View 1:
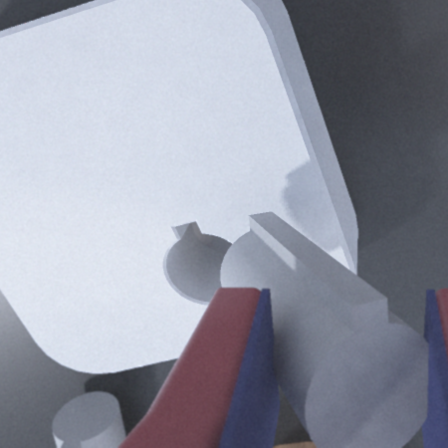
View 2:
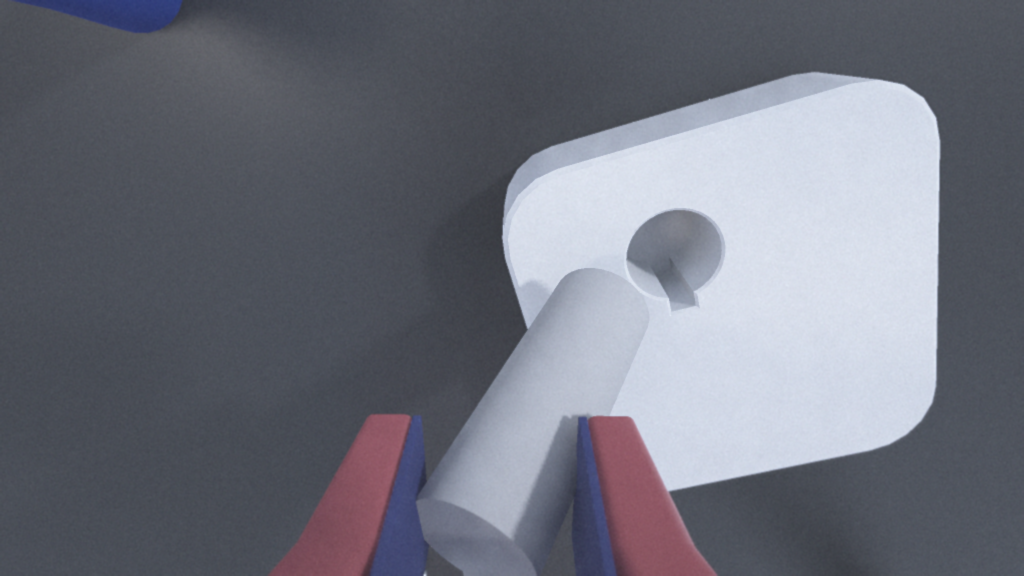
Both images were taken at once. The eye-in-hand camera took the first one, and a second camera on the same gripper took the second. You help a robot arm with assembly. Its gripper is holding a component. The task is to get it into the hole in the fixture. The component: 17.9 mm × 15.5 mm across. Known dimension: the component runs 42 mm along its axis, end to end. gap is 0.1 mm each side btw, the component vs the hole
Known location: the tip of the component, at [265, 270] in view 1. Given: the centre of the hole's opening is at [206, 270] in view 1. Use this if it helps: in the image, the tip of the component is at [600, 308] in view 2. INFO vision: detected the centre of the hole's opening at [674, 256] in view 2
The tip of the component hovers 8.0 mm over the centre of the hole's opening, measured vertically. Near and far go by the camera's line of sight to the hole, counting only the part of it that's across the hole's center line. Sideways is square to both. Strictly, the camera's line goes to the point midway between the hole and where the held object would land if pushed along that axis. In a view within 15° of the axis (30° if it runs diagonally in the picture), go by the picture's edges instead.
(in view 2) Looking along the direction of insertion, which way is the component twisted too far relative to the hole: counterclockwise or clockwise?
clockwise
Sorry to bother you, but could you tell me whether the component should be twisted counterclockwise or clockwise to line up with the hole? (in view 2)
Counterclockwise
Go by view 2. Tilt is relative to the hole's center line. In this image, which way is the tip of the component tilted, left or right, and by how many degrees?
Right, 30 degrees
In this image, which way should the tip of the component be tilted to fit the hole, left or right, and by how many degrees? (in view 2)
Left, 30 degrees
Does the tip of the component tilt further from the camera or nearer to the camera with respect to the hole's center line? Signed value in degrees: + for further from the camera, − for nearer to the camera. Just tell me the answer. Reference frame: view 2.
-1
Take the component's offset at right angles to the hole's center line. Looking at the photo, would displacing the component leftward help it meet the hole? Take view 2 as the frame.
No
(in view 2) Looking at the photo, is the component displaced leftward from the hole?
Yes
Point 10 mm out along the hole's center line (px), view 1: [191, 304]
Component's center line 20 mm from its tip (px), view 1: [304, 314]
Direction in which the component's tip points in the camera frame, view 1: [-0.41, -0.13, 0.90]
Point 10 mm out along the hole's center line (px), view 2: [691, 280]
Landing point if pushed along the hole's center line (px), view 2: [594, 287]
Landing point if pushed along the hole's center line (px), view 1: [272, 245]
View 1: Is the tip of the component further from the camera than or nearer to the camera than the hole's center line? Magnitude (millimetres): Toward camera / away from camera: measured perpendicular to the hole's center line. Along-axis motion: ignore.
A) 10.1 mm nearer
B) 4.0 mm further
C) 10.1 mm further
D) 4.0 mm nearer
A
